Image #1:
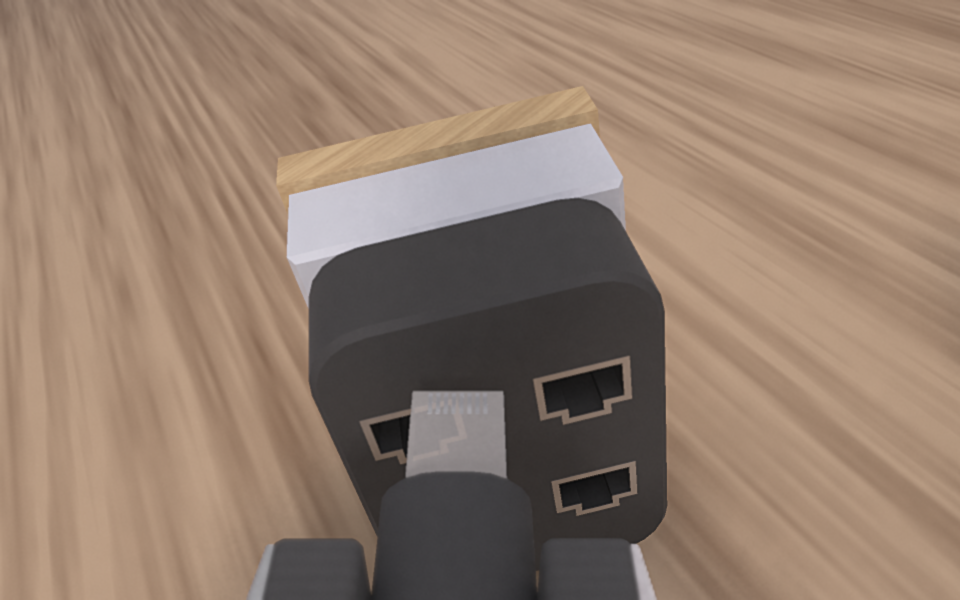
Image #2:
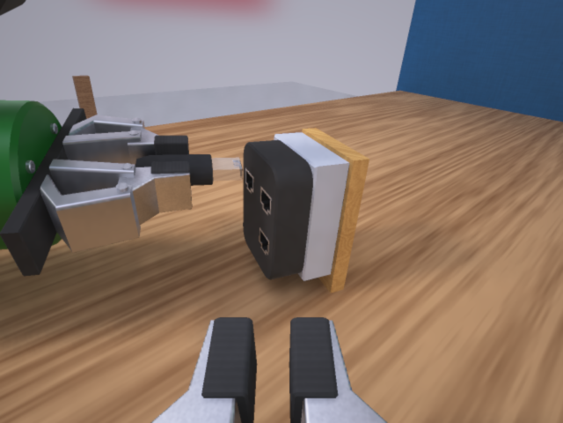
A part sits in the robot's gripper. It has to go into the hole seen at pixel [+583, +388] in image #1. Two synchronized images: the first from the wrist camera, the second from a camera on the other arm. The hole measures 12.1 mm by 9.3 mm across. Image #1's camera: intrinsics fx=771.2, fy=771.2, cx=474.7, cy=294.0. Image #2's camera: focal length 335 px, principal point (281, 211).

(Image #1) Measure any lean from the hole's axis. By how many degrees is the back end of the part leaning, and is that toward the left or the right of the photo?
9°, toward the left.
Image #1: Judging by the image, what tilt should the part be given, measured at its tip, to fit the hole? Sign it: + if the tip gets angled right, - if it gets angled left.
-9°
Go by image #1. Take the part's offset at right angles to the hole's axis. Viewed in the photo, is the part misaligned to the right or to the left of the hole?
Left
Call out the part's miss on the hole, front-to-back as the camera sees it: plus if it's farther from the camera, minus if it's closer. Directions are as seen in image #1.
-12 mm
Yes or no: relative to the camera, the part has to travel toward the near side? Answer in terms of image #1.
No
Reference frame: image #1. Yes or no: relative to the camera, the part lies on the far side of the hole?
No
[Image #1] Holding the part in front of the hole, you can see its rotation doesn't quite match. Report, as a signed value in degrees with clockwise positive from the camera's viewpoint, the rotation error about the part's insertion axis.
+10 degrees
